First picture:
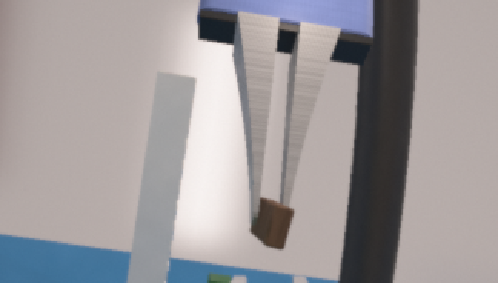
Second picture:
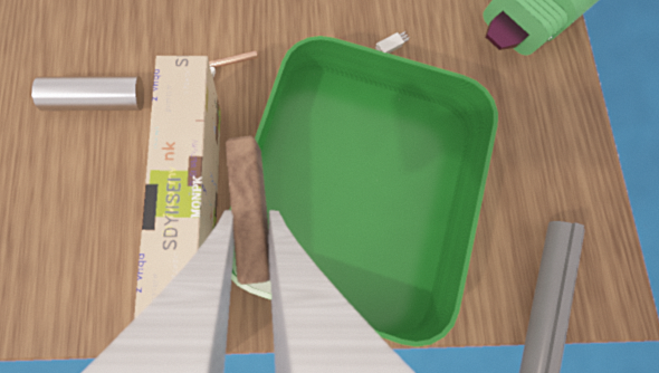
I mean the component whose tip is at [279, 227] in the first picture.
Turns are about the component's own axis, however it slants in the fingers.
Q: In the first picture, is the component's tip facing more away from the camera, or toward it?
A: toward

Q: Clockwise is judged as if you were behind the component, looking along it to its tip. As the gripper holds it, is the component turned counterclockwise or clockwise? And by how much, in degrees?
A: counterclockwise, 8 degrees

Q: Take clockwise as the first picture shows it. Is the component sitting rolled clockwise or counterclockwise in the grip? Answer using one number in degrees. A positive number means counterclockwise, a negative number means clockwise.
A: -8
